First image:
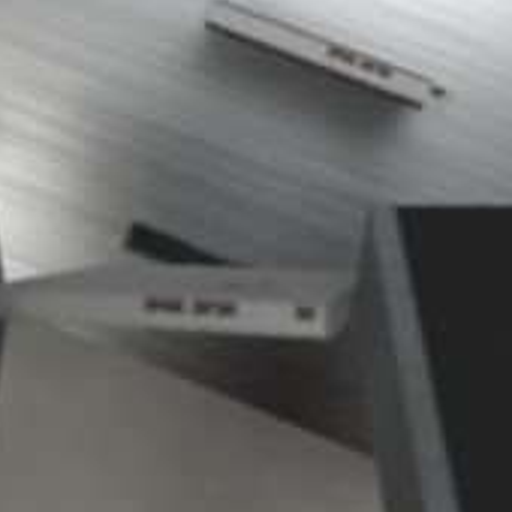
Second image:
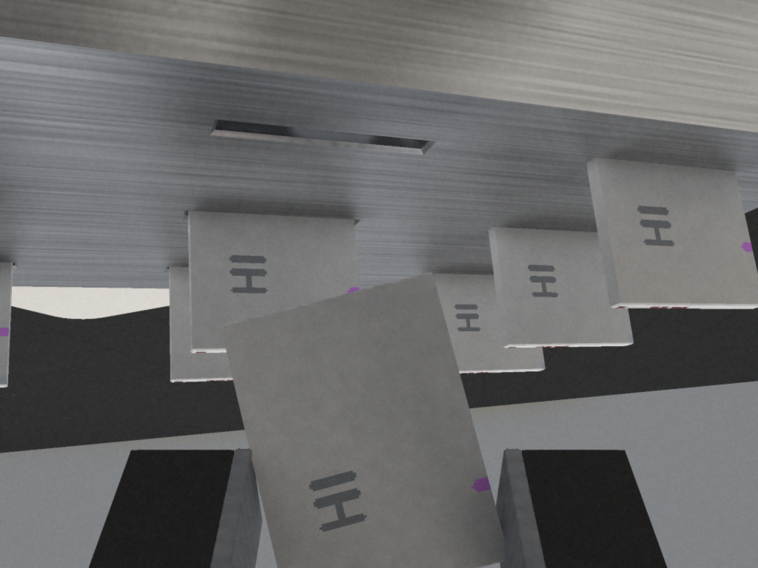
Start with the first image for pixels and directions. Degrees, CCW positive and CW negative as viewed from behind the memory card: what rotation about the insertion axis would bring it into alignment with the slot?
-21°

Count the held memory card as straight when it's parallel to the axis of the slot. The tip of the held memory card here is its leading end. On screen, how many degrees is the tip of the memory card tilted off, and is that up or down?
8°, down

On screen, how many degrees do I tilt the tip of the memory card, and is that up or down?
8°, up

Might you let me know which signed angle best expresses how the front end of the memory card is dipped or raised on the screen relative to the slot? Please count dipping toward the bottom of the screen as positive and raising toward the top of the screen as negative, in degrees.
+8°

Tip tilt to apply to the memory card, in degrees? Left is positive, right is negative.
+10°

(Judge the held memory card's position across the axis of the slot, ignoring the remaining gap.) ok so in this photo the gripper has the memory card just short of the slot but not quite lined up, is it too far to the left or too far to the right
too far to the right

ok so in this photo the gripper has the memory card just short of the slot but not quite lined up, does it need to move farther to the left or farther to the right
farther to the left

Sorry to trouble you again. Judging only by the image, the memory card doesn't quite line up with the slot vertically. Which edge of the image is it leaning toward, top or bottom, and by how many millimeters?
Top, 3.6 mm

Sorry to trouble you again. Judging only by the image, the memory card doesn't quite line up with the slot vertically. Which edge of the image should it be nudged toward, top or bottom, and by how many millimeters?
Bottom, 3.6 mm
